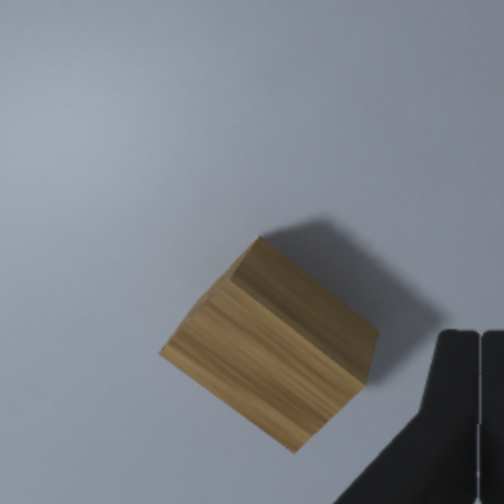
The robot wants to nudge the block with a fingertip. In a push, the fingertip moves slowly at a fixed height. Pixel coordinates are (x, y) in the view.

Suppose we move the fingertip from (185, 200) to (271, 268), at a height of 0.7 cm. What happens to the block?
It slides, and turns clockwise by about 20° (seen from above).
